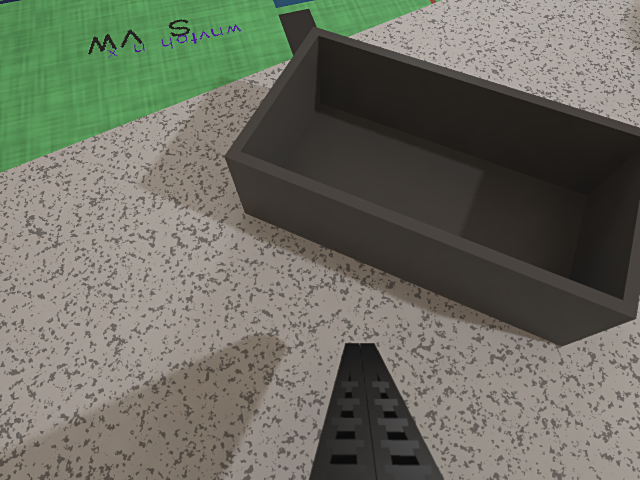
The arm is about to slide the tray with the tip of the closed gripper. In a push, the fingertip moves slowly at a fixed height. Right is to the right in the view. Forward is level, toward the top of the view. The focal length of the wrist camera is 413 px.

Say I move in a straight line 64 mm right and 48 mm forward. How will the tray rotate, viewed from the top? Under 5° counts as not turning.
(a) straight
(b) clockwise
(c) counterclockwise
c

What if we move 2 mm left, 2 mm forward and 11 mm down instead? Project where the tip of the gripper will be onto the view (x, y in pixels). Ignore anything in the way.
(351, 349)
